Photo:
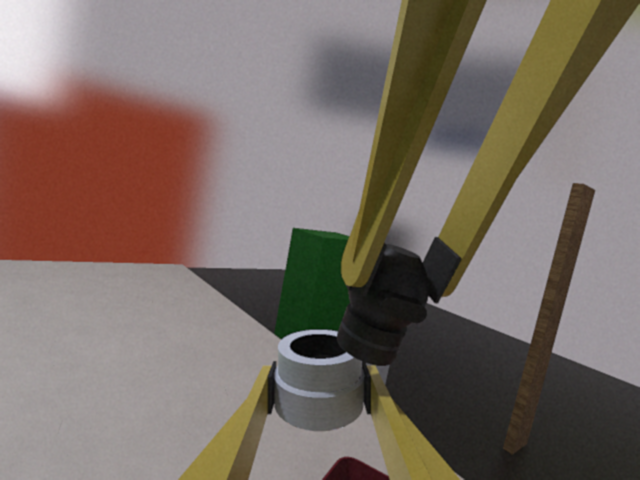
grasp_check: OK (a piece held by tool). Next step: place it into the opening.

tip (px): (364, 348)
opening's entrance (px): (319, 345)
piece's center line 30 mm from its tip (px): (395, 269)
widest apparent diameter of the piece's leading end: 60 px
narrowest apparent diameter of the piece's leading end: 25 px
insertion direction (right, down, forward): [-0.01, 0.99, 0.13]
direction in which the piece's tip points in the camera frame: [-0.31, 0.93, 0.20]
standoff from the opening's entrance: 6.1 mm
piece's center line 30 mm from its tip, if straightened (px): (367, 263)
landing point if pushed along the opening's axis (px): (364, 364)
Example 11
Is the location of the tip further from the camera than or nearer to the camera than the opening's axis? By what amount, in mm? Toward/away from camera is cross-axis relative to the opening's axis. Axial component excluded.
nearer, 14.9 mm
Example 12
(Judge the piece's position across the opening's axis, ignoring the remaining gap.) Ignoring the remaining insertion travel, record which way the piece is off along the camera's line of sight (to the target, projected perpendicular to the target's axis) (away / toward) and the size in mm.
Toward, 14.9 mm
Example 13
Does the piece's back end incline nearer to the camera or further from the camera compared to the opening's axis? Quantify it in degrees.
nearer, 3 degrees
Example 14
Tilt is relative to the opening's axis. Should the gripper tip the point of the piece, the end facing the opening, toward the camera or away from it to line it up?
Toward the camera
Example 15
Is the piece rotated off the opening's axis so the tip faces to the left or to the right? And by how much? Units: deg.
left, 18 degrees
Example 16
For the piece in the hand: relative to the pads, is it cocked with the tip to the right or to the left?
left
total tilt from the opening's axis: 18 degrees
